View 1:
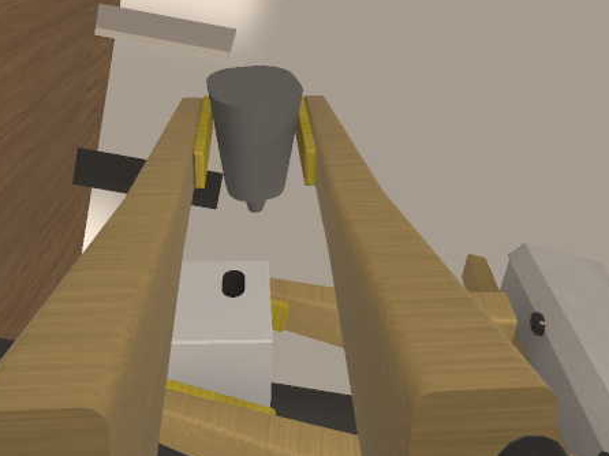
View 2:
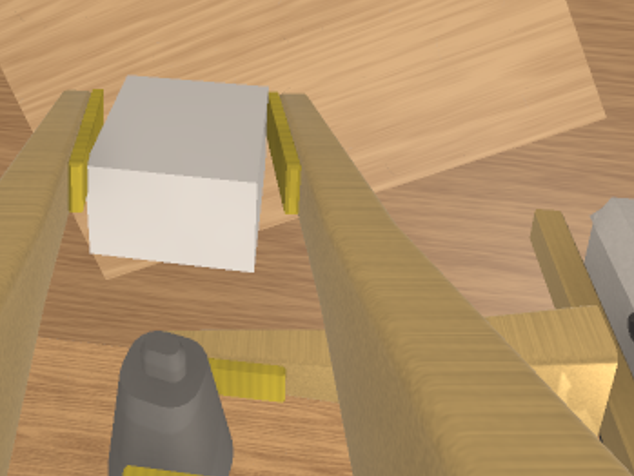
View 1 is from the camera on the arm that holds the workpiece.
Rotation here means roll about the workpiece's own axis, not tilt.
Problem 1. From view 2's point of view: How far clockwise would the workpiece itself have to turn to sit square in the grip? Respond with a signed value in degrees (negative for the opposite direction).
-11
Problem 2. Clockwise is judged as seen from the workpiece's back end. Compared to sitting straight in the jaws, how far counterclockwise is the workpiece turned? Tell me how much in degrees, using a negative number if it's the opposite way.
11
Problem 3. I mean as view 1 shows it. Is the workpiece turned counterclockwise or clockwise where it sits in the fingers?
Counterclockwise
